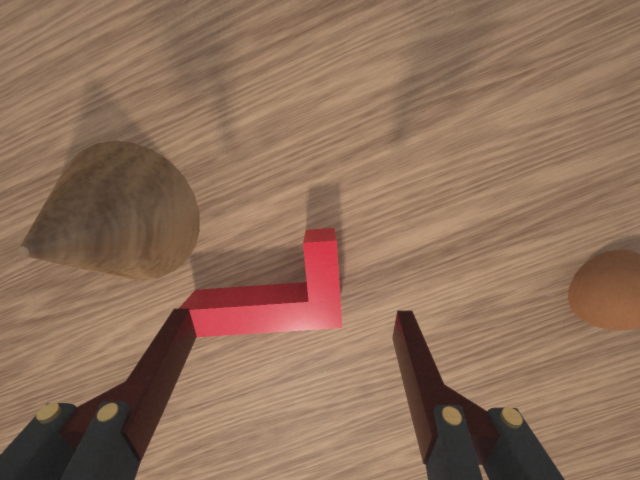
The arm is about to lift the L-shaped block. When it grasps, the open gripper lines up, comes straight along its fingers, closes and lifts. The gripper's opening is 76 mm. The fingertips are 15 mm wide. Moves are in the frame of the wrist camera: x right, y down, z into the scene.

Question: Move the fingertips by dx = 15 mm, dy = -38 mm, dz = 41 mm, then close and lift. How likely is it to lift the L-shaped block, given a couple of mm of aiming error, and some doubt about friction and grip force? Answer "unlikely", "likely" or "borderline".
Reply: borderline

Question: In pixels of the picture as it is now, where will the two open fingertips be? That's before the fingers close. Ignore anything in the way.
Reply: (255, 227) and (405, 228)

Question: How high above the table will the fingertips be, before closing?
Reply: 22 mm

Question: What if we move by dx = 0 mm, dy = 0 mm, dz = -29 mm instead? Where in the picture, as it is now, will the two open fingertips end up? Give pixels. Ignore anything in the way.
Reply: (152, 350) and (418, 352)

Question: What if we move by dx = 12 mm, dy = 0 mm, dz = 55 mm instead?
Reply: (255, 296) and (392, 298)

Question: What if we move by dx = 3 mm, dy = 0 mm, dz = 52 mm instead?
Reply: (236, 297) and (376, 299)
